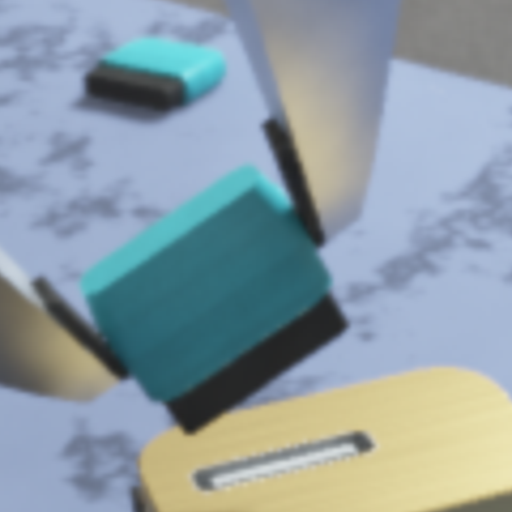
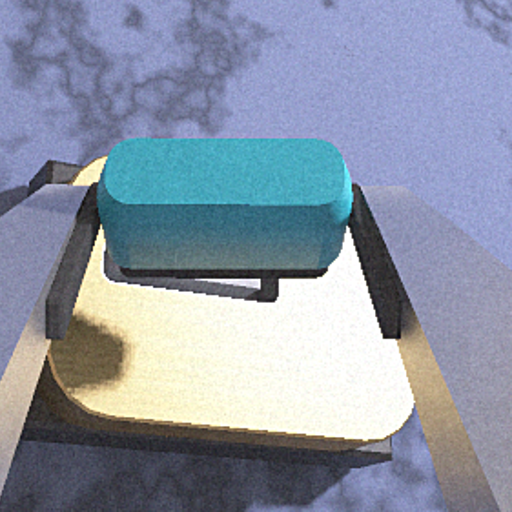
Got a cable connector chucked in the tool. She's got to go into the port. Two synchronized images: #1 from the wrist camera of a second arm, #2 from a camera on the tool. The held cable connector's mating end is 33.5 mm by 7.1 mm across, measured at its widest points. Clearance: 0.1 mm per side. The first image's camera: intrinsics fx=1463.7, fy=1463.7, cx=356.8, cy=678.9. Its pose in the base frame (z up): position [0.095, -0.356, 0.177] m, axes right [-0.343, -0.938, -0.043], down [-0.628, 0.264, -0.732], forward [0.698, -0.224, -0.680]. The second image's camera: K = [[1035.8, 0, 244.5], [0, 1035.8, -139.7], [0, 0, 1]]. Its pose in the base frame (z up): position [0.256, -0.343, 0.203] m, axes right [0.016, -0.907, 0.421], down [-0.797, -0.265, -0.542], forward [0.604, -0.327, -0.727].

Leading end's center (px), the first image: (264, 376)
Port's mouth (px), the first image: (284, 460)
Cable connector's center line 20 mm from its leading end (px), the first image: (203, 282)
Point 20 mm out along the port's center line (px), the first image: (275, 363)
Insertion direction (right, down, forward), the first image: [0.04, 0.73, 0.68]
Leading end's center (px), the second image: (224, 256)
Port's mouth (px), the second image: (194, 271)
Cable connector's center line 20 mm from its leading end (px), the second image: (224, 203)
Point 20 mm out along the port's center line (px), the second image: (241, 240)
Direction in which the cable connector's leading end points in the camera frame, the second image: [-0.02, 0.67, 0.74]
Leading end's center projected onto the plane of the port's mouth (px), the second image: (178, 286)
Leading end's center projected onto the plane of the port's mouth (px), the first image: (274, 473)

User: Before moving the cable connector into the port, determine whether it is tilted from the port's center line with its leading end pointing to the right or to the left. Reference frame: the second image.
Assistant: Right

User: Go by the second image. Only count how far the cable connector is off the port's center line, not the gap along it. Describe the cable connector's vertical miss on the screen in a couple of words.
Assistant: Too far down

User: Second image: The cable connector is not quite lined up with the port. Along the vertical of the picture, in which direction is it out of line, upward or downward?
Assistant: Downward

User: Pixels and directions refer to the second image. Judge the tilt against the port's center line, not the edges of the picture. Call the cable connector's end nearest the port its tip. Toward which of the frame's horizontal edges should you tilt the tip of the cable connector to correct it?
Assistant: Toward the top edge

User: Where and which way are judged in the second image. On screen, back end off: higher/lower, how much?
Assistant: Higher, 6°

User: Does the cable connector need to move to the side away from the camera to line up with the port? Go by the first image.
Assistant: Yes

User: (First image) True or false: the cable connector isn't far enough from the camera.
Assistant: True
